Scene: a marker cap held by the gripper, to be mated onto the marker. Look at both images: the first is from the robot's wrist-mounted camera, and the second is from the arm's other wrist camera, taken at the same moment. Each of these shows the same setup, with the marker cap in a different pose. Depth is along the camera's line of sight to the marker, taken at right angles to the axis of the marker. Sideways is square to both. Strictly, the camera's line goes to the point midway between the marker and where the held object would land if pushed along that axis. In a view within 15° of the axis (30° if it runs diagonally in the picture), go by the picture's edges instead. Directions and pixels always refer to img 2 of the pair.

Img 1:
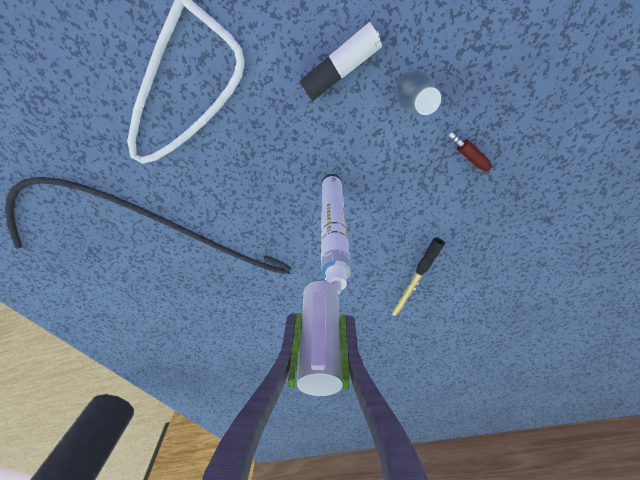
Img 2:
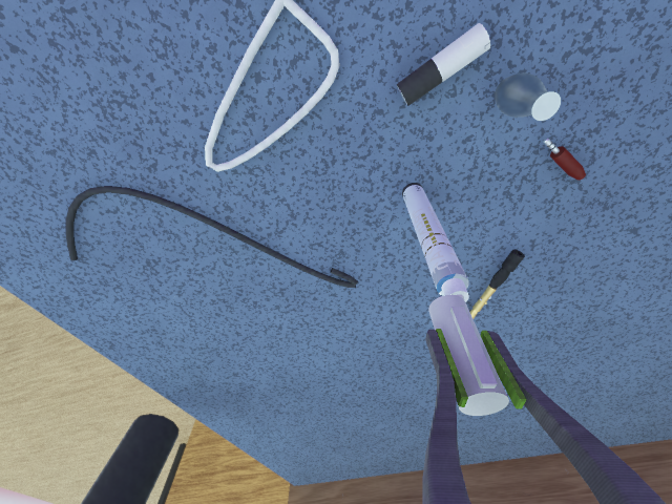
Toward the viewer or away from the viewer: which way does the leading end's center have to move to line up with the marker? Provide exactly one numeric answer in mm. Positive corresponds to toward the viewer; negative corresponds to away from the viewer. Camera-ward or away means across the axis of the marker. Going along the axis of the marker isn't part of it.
-5.3

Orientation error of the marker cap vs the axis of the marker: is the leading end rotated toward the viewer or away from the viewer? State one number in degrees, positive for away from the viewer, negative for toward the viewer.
0

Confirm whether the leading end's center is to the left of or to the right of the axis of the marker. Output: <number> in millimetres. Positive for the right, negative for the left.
-5.9

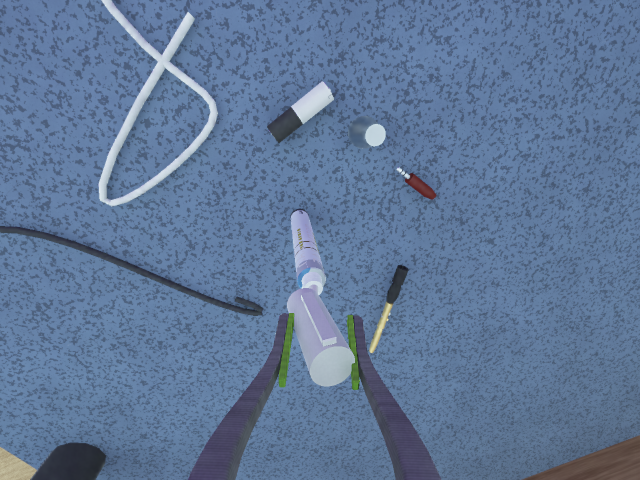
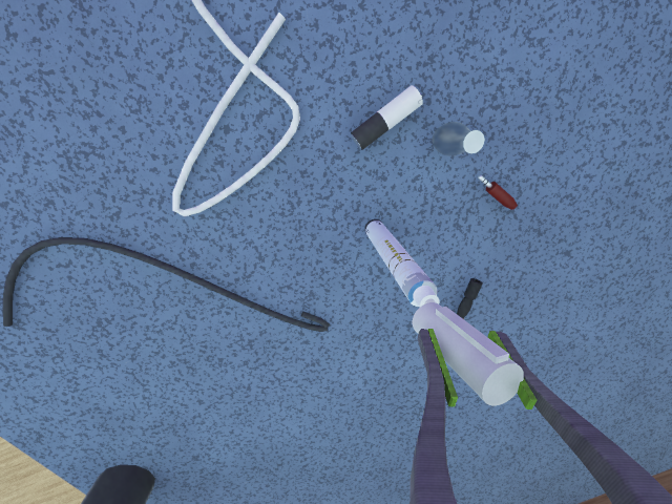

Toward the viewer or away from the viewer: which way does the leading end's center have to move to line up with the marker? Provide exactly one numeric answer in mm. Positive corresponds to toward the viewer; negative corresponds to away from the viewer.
-3.5

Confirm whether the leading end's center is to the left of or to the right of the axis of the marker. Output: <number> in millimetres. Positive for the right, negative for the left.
-4.6

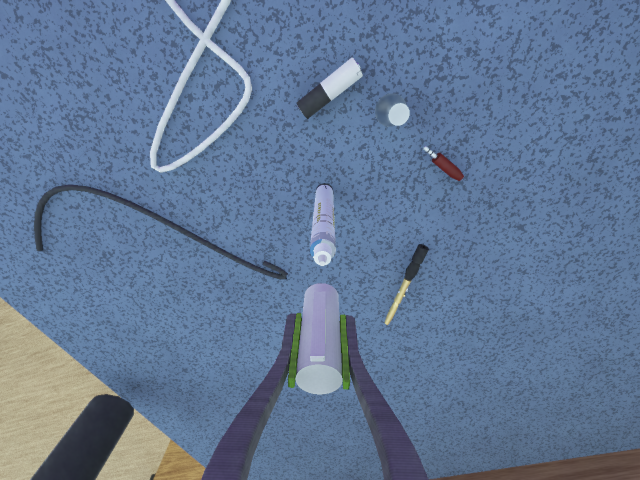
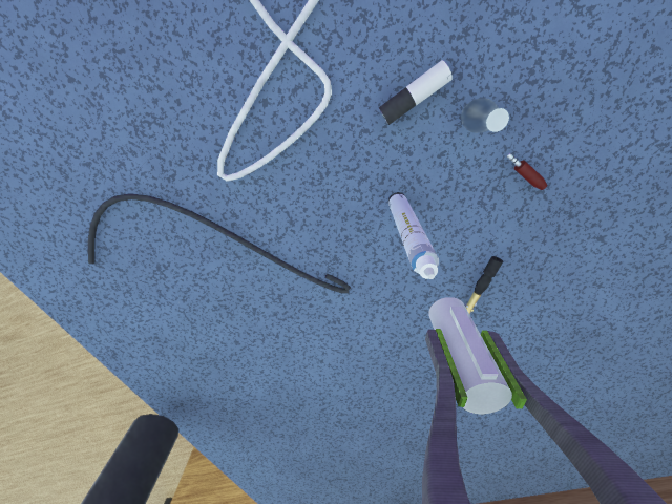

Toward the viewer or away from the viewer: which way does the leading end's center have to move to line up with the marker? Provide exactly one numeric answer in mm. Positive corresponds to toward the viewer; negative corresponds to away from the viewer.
0.0

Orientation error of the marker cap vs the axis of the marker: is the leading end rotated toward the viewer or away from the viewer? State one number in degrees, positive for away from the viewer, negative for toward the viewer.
0

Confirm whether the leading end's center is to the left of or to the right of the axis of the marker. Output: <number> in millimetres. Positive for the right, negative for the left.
0.0

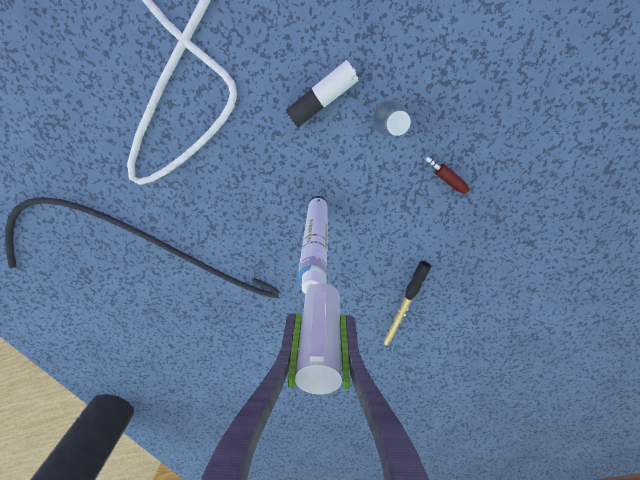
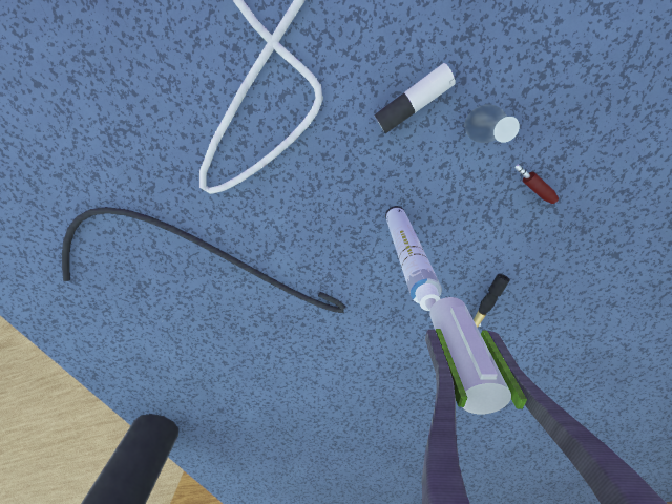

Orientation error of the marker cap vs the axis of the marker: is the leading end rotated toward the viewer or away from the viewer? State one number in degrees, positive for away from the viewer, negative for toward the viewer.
0

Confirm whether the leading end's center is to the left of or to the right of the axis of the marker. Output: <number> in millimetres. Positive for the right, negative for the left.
5.6

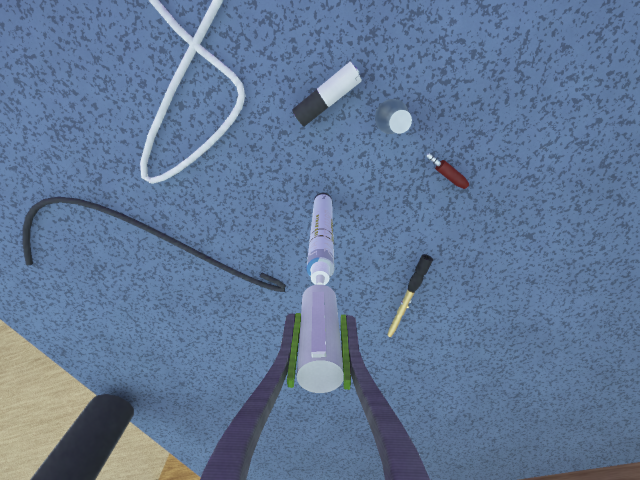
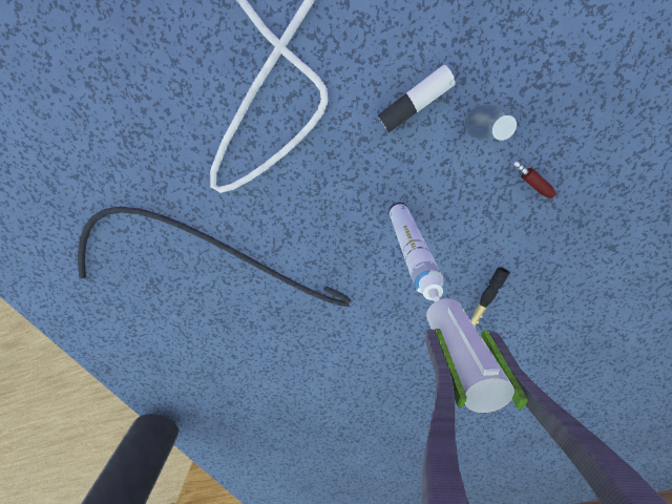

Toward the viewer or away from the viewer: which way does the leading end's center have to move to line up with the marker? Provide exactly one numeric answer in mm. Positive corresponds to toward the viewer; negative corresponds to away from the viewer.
-1.7

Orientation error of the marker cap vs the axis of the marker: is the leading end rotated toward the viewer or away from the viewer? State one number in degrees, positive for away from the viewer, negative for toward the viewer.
2

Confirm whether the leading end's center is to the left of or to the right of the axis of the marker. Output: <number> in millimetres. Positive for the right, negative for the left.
0.9
